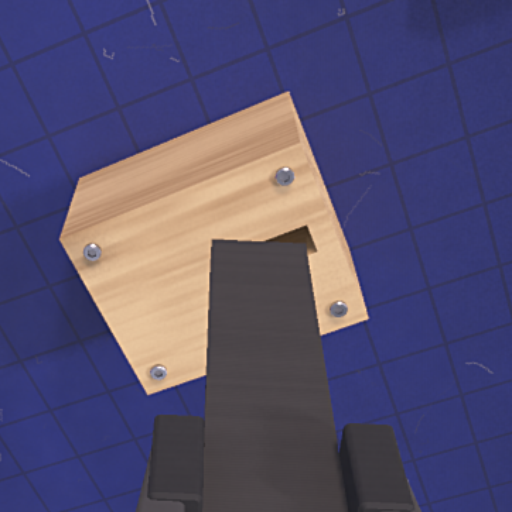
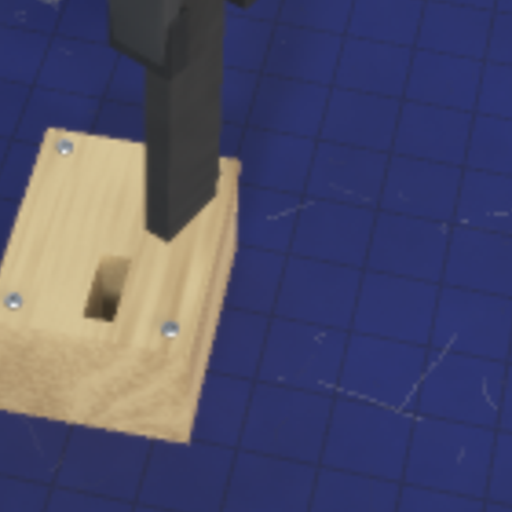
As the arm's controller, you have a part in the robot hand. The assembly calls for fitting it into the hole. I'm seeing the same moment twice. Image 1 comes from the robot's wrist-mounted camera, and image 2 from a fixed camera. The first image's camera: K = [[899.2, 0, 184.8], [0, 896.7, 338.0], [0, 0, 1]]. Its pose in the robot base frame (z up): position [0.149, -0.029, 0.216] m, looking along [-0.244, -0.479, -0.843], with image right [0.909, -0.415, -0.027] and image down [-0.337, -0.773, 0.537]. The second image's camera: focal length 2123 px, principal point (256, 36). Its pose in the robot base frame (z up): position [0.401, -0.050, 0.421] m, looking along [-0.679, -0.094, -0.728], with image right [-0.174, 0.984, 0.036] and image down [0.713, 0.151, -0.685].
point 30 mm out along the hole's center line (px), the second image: (105, 203)
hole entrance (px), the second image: (107, 287)
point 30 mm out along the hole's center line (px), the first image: (282, 322)
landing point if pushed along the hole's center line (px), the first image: (251, 185)
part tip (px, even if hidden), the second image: (181, 214)
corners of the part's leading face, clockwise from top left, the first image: (215, 240), (300, 245), (298, 267), (214, 263)
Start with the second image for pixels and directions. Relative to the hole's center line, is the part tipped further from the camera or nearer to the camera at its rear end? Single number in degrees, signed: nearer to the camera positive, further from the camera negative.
-1
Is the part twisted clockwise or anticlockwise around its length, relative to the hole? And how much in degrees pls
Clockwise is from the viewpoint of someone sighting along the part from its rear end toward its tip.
clockwise, 26°
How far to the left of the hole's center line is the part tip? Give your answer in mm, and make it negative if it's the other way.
-16.2
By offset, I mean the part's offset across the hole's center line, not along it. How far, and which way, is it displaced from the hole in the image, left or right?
16.2 mm right
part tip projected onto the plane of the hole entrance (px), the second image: (180, 304)
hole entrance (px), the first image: (274, 252)
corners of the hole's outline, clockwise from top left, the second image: (101, 253), (132, 258), (113, 322), (81, 316)
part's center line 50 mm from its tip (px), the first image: (266, 423)
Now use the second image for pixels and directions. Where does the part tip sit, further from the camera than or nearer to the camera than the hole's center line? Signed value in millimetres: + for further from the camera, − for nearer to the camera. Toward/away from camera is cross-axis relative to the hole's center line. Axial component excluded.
-5.0
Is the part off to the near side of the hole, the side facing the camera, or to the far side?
near
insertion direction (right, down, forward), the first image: [0.03, -0.54, 0.84]
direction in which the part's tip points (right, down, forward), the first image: [0.04, -0.54, 0.84]
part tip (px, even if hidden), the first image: (257, 254)
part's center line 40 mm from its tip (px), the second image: (184, 86)
